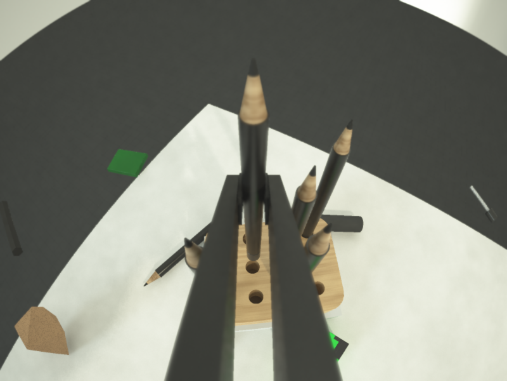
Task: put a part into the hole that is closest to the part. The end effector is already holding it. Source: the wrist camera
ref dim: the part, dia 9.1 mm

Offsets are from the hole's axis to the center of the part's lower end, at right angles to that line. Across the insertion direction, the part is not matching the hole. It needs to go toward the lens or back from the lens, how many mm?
Toward the lens, 4.3 mm.

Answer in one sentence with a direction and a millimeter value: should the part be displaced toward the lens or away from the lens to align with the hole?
It should be displaced 4.3 mm toward the lens.

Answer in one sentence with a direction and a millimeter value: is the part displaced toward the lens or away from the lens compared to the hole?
It is displaced 4.3 mm away from the lens.
